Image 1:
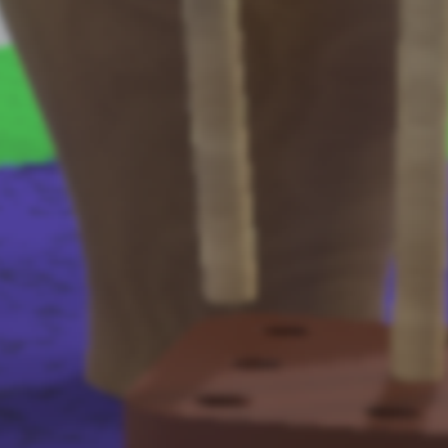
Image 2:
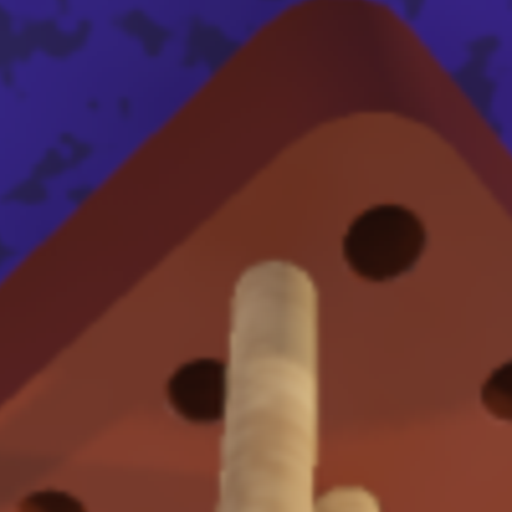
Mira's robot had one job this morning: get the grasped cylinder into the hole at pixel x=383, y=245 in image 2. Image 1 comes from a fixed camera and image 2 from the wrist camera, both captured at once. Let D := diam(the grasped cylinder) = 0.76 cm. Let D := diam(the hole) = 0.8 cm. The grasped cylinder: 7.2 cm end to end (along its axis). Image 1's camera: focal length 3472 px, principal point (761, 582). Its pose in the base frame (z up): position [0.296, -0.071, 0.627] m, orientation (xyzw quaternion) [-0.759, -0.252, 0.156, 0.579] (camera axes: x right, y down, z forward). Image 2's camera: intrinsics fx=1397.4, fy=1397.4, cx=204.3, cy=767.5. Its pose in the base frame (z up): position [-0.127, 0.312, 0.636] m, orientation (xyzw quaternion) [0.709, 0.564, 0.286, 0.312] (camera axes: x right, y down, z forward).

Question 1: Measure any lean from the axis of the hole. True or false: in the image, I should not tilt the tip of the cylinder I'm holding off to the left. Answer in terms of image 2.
False
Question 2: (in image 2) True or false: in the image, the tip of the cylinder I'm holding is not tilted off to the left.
True
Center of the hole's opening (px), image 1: (284, 329)
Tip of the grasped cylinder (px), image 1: (230, 295)
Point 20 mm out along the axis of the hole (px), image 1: (287, 200)
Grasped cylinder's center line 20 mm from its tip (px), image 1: (221, 165)
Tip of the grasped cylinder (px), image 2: (274, 298)
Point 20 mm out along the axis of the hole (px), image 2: (414, 365)
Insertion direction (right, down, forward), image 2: [-0.05, -0.77, 0.64]
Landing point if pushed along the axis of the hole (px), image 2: (268, 260)
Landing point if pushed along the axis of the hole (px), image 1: (230, 339)
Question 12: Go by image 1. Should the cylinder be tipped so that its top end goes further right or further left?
right
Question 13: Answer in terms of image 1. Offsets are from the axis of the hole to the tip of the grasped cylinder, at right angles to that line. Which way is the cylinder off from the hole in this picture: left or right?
left
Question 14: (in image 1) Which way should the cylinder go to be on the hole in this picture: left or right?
right
